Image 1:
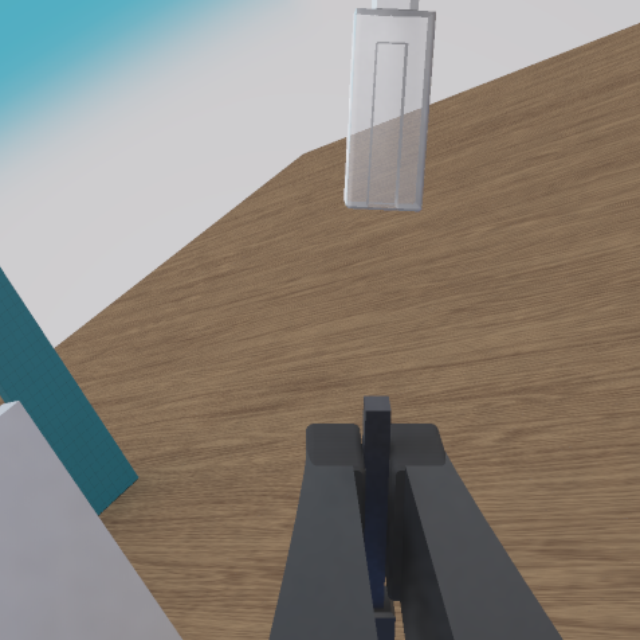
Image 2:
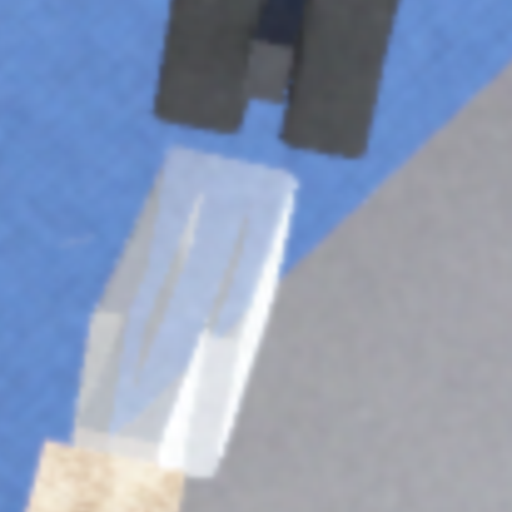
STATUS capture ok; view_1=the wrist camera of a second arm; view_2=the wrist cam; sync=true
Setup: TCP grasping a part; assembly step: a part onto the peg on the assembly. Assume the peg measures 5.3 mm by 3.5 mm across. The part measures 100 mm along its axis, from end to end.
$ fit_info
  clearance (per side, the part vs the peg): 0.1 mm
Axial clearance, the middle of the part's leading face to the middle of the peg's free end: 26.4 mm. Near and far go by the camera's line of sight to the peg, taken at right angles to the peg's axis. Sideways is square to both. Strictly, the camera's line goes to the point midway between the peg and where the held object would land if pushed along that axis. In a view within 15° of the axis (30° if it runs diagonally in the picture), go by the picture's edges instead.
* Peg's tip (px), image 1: [377, 403]
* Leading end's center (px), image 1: [381, 206]
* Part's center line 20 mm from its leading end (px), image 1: [391, 43]
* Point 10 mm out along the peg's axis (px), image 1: [379, 334]
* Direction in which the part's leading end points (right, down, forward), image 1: [-0.04, 0.95, 0.32]
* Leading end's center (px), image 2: [222, 222]
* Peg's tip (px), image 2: [267, 72]
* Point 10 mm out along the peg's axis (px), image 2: [254, 109]
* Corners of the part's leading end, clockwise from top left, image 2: [169, 142], [298, 171], [272, 298], [147, 271]
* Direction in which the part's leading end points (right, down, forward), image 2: [0.00, -0.46, 0.89]
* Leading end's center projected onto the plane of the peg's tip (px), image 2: [260, 109]
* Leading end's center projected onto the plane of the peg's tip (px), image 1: [375, 393]
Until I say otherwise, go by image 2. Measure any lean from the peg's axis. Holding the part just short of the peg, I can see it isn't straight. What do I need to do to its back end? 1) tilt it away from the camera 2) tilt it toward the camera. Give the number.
2
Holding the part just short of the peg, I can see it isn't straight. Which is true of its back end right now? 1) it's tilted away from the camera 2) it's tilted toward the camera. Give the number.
1
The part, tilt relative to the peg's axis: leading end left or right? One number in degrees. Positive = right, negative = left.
+1.3
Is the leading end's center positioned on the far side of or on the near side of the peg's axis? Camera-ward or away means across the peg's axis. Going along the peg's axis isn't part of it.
Far side
